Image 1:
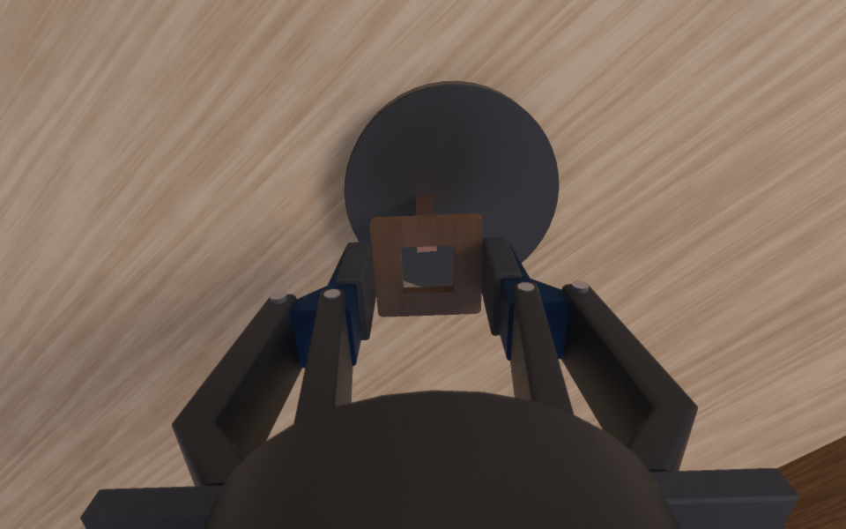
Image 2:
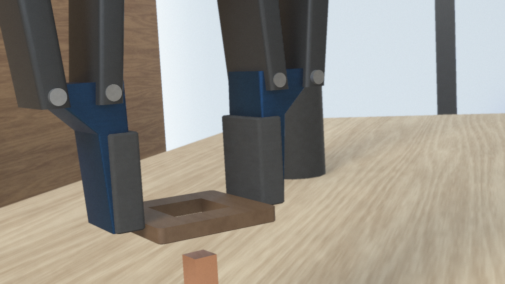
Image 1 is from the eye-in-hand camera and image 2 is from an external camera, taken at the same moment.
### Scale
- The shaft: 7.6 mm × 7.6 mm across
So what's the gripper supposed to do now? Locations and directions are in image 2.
Roll the grasped collar 3 degrees counterclockwise, as seen from its back end. Then push it straight on.
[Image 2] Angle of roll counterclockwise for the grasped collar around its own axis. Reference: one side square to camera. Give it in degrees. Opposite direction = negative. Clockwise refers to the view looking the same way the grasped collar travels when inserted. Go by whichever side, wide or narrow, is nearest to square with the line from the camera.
27
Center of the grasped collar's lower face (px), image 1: (427, 264)
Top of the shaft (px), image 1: (426, 242)
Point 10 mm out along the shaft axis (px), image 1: (426, 254)
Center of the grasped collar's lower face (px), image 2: (189, 221)
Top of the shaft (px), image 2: (199, 254)
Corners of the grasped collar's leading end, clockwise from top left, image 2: (106, 221), (213, 202), (278, 221), (159, 245)
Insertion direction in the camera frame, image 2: [0.05, 0.99, 0.12]
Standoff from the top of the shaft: 9.5 mm
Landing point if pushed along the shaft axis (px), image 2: (191, 251)
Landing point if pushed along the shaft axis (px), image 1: (427, 253)
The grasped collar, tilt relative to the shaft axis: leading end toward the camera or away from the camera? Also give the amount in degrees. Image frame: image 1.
0 degrees
